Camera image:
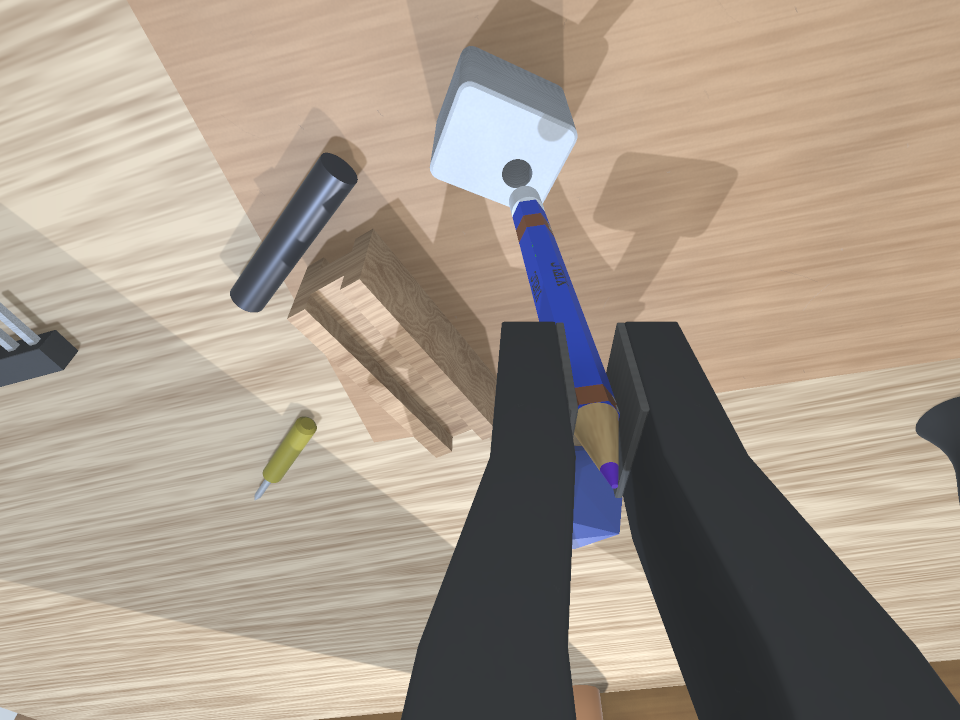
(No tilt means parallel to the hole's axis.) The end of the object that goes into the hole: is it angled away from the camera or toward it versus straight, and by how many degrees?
Away from the camera, 5.4°
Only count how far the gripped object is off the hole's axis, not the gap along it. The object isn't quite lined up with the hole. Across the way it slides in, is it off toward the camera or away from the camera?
toward
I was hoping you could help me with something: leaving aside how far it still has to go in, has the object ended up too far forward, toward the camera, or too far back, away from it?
forward
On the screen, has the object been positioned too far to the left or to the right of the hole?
It has been positioned too far to the right.
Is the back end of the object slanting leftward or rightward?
It slants rightward.
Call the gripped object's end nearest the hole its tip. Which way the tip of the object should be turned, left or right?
It should be turned to the right.
